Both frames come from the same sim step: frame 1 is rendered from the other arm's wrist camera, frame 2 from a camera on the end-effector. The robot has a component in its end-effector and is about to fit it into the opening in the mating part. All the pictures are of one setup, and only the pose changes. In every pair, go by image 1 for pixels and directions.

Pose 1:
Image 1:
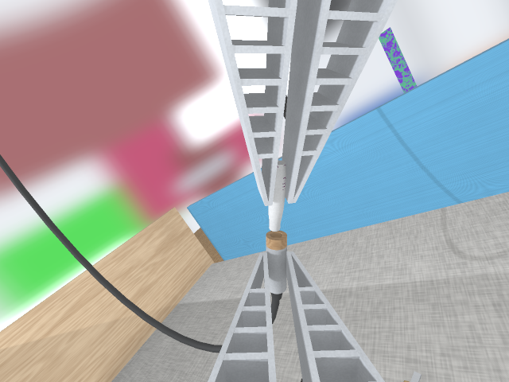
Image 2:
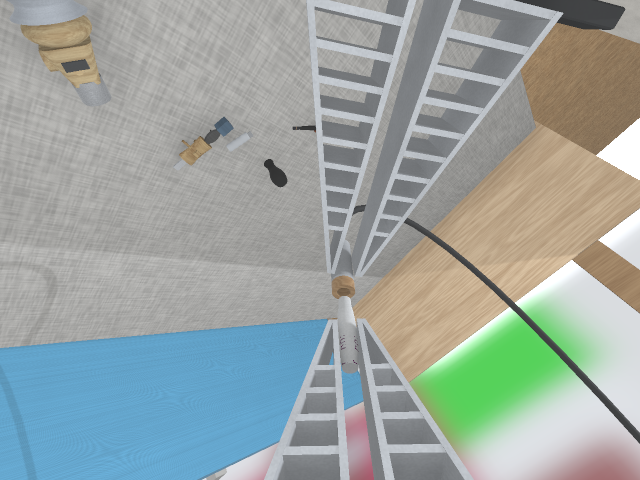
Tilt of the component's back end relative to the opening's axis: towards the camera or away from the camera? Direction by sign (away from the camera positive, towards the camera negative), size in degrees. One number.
-10

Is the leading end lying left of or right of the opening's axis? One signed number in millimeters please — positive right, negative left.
-1
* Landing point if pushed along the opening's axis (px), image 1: (274, 232)
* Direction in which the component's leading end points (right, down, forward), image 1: [-0.02, 0.88, 0.47]

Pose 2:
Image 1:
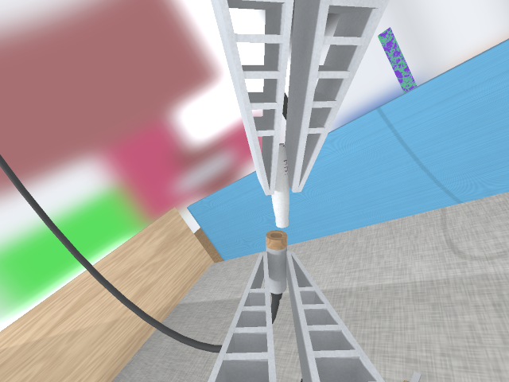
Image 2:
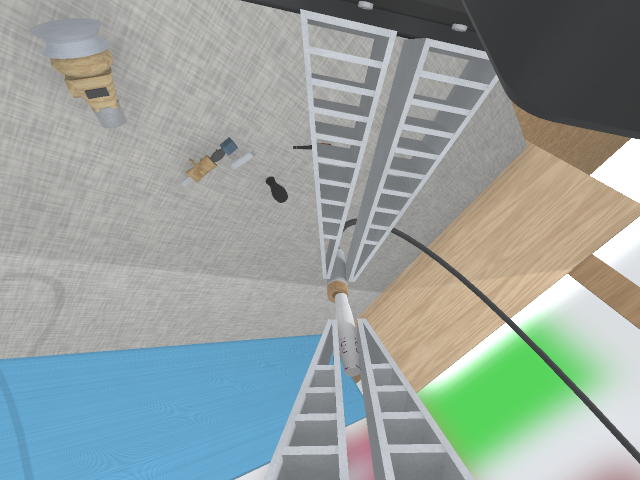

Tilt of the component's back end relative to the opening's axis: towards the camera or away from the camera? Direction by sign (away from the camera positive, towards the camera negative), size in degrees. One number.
-1

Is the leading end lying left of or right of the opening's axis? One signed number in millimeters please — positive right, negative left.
3
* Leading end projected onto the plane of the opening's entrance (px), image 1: (282, 246)
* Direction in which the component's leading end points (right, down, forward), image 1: [0.09, 0.94, 0.32]

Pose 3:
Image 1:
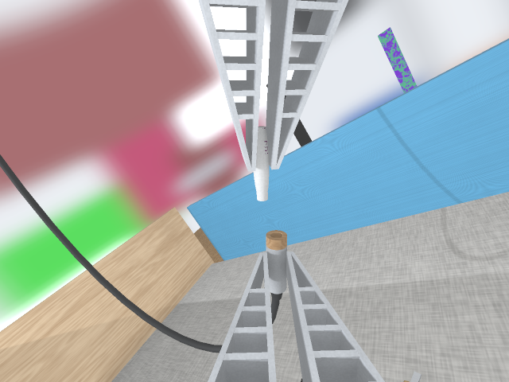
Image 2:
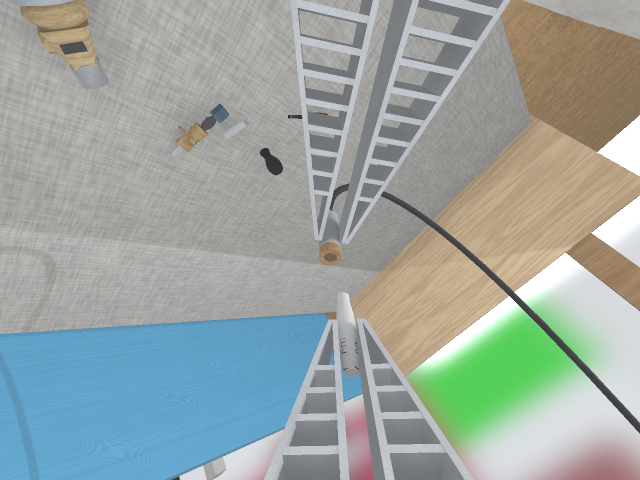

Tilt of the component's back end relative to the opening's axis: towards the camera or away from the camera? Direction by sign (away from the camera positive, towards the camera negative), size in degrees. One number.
-2

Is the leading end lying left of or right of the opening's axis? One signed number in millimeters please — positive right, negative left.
-7
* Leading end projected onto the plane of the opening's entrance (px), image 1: (263, 229)
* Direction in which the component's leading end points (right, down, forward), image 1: [0.05, 0.94, 0.33]

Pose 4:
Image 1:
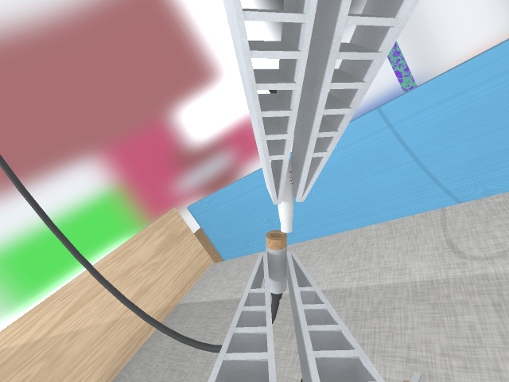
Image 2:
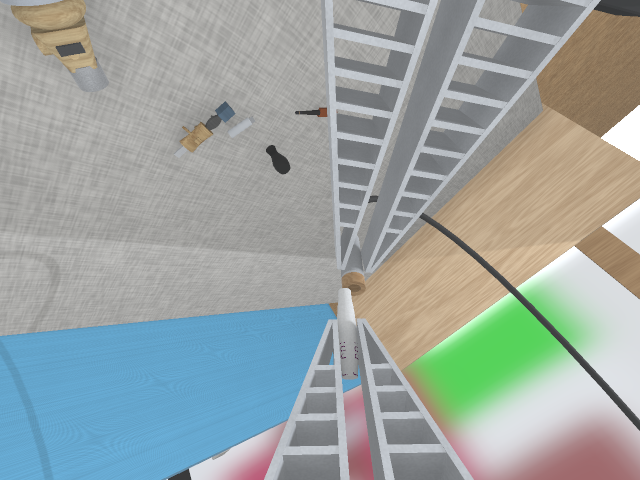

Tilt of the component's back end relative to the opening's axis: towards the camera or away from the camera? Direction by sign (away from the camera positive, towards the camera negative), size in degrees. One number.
9

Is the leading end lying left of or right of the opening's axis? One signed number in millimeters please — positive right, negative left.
5
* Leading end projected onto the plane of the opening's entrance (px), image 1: (286, 236)
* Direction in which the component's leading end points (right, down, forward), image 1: [0.06, 0.99, 0.15]

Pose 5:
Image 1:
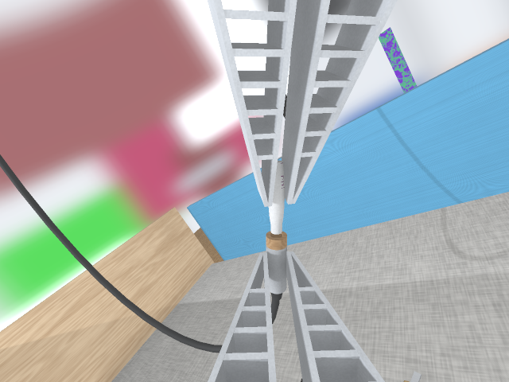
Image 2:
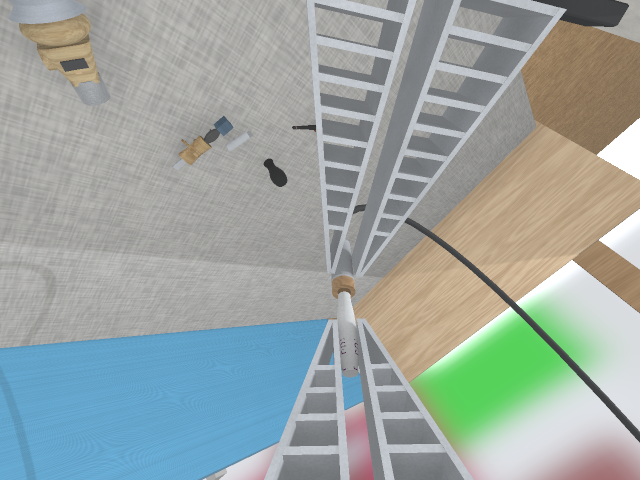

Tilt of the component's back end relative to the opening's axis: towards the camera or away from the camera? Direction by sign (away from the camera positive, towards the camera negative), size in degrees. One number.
0

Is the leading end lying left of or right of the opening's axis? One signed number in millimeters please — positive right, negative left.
0
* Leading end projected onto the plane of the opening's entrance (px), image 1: (276, 234)
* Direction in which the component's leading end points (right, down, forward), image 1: [0.03, 0.95, 0.31]

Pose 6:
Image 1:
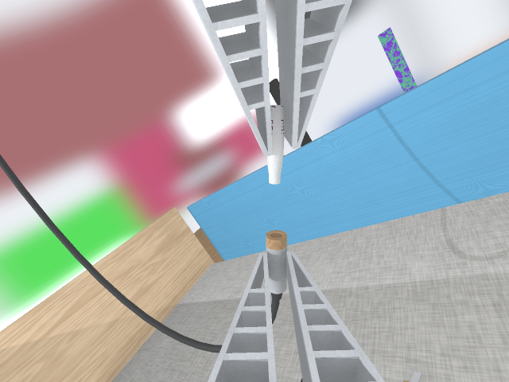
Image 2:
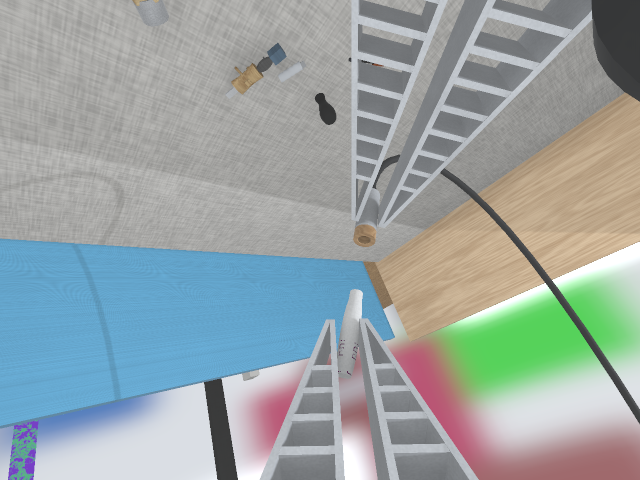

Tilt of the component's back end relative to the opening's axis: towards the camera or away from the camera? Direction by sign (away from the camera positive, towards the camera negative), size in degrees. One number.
-1

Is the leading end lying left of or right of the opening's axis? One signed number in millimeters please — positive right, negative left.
-1
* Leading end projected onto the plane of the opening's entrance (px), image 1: (274, 230)
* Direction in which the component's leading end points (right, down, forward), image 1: [0.00, 0.94, 0.33]
